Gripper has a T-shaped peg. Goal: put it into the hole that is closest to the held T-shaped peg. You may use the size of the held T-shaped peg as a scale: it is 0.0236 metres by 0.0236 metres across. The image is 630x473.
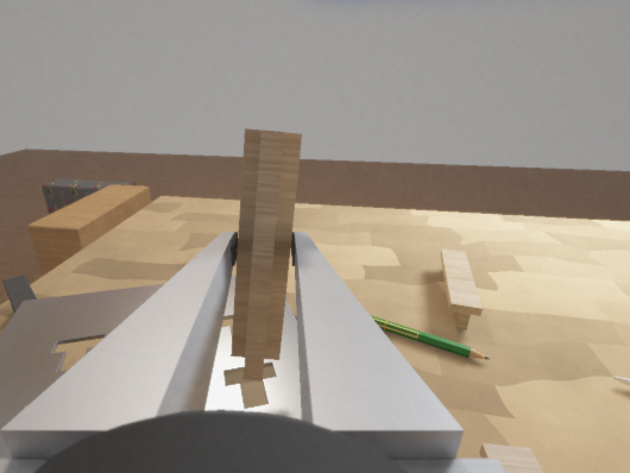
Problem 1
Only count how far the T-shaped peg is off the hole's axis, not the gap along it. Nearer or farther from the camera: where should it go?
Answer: farther

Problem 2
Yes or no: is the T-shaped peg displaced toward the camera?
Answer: Yes

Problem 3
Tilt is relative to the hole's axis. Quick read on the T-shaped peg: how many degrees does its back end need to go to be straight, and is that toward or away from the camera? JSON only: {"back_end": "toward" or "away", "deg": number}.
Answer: {"back_end": "toward", "deg": 9}

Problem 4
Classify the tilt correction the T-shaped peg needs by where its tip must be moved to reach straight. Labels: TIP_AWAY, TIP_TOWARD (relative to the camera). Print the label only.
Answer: TIP_AWAY

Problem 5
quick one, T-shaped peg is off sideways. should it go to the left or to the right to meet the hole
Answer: to the left

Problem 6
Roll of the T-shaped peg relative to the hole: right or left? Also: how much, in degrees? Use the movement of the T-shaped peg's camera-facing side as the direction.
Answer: Left, 14°

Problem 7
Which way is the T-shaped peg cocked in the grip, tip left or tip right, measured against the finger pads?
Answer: Left
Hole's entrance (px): (252, 384)
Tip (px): (254, 363)
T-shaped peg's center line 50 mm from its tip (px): (262, 263)
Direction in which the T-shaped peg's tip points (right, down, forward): [-0.09, 0.97, 0.25]
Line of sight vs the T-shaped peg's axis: 55°

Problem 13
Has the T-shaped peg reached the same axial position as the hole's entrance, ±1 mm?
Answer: No
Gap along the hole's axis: 23.8 mm
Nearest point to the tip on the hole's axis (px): (250, 349)
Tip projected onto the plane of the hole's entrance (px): (256, 400)
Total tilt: 10°
